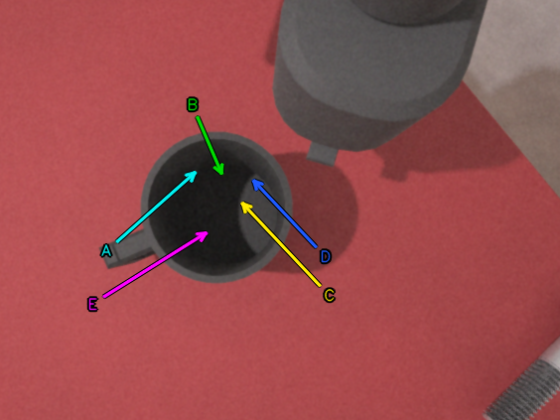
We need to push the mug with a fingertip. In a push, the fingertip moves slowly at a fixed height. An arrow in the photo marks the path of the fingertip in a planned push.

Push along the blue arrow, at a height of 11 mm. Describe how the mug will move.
It slides, and turns counterclockwise by about 35° (seen from above).
